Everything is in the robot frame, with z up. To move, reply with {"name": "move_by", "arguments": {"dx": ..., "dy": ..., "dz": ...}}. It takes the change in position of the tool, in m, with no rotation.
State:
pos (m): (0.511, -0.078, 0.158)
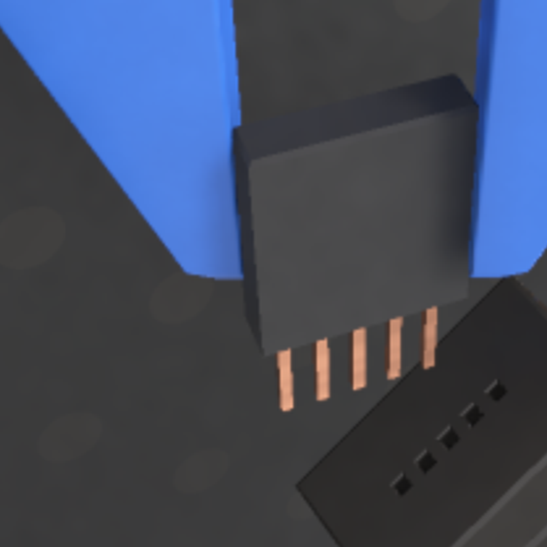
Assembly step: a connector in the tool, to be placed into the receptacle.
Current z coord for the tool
0.158 m
